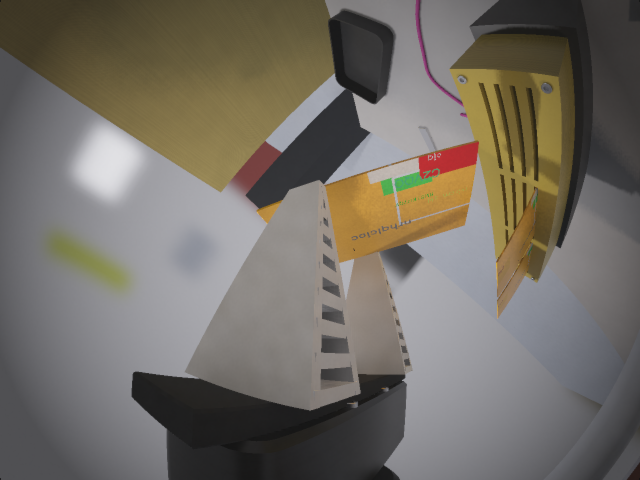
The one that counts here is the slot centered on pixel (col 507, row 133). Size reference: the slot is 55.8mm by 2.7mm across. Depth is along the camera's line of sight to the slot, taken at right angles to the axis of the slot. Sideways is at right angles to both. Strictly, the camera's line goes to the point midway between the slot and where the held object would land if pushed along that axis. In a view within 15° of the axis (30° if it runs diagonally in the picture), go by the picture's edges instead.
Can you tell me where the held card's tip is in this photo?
(471, 190)
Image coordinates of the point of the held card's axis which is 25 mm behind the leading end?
(420, 205)
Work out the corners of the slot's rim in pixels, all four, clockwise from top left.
(493, 83), (498, 84), (514, 173), (510, 171)
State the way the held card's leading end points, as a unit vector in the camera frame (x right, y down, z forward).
[0.93, -0.28, -0.23]
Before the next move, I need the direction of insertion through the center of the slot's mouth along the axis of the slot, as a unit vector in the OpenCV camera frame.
[0.65, -0.76, -0.01]
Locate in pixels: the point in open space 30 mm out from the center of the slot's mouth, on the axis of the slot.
(484, 173)
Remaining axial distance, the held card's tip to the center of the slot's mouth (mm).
39.3 mm
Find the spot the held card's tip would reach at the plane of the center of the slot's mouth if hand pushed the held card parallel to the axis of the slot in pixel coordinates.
(504, 135)
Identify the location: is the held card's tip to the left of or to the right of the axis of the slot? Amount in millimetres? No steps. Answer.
0.7 mm left
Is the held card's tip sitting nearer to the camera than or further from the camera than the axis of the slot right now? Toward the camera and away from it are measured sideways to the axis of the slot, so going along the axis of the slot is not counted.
further
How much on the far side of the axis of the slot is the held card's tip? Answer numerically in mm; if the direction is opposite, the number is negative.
2.9
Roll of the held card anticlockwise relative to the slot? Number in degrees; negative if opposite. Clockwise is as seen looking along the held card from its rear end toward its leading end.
-12
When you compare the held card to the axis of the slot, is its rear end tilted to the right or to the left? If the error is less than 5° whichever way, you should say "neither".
left
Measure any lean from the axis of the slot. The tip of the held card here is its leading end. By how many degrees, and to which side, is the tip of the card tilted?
35° to the right
